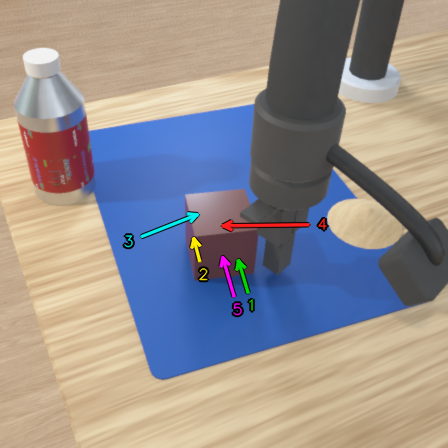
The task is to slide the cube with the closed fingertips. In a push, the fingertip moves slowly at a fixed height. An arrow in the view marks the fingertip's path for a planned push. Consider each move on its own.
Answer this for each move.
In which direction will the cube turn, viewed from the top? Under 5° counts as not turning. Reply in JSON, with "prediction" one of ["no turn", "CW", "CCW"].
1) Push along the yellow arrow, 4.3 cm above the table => {"prediction": "CW"}
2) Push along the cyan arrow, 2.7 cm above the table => {"prediction": "CW"}
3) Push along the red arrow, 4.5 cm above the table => {"prediction": "CW"}
